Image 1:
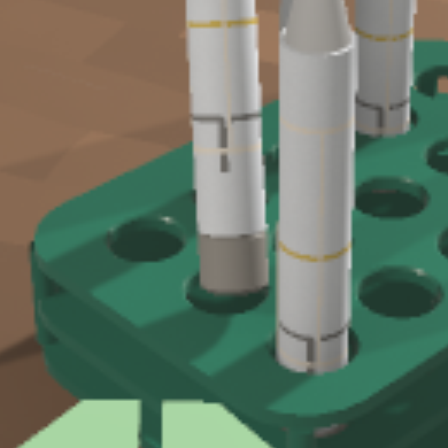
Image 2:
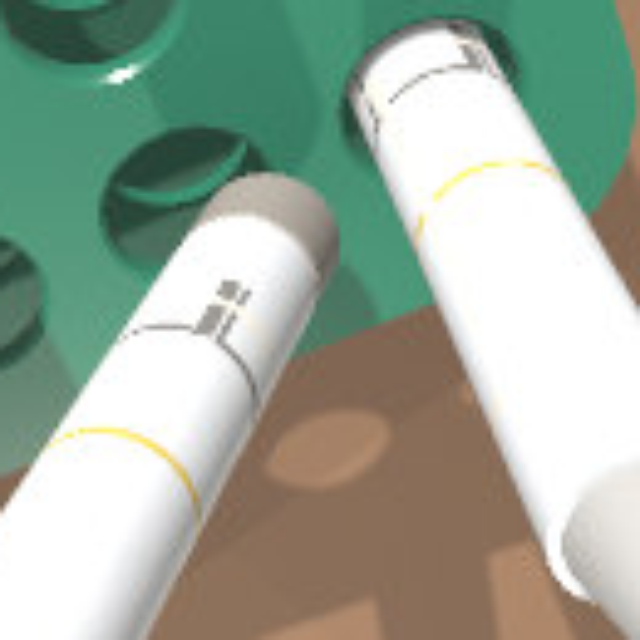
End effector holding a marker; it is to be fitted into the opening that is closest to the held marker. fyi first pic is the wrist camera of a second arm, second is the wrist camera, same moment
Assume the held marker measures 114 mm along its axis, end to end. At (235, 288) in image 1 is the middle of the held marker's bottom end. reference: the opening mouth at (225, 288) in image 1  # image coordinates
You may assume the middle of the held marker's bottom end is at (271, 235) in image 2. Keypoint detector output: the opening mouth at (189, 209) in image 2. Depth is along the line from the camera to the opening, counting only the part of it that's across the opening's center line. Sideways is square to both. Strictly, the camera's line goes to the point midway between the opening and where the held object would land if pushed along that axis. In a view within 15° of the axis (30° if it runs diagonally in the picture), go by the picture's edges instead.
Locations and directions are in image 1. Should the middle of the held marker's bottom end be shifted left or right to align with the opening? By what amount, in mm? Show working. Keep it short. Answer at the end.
Leading end at (235, 288), opening at (225, 288)
Gap along the axis ≈ 4.9 mm
Pushed straight in, it lands at (235, 309)
Its miss has a component of 9.4 px right
Scale that way ≈ 5.2 px/mm
Offset = 9.4 / 5.2 = 1.8 mm
Final answer: 1.8 mm left
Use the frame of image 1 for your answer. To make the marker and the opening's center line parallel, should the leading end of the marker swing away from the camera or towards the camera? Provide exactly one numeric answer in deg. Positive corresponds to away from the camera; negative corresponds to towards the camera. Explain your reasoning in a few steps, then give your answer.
If it were straight, the marker would be seen about 54° from end-on
It's seen about 77° from end-on
Its tail end leans 77 - 54 = 23° away from the camera, so its leading end points towards the camera
Final answer: 23
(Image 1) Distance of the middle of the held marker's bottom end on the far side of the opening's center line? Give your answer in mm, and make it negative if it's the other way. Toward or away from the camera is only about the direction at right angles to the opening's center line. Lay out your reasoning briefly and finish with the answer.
Image 1: leading end at (235, 288), opening at (225, 288)
Image 2: leading end at (271, 235), opening at (189, 209)
Let g be the gap along the axis, d the offset away from image 1's camera, and s the offset to the right in image 1
s ≈ 1.8 mm
In image 1 it looks 0.0 mm out along the axis: 0.81 g + 0.59 d = 0.0
In image 2 it looks 4.4 mm out along the axis: 0.5 g - 0.49 d - 0.71 s = 4.4
Solving: g = 4.8 mm, d = -6.6 mm
Final answer: -6.6
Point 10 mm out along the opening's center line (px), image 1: (225, 245)
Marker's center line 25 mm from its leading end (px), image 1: (228, 157)
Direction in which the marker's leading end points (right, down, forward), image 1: [0.05, 1.00, 0.08]
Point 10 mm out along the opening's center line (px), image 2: (204, 263)
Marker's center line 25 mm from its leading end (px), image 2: (201, 354)
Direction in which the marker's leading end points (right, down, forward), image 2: [0.39, -0.50, 0.77]
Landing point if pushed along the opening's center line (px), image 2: (263, 209)
